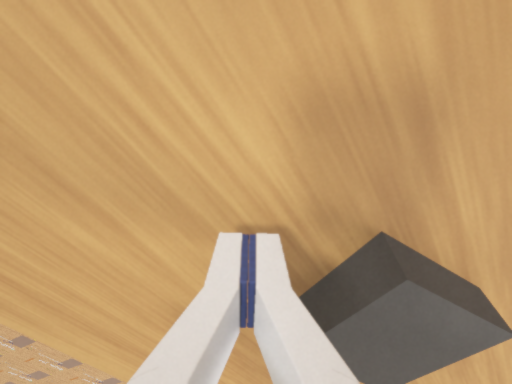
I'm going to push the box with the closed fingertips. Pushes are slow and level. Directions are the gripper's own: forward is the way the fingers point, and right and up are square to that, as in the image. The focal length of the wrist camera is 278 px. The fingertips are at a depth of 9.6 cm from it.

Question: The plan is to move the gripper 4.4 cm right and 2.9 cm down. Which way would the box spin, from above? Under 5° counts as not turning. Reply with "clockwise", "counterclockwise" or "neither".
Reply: neither
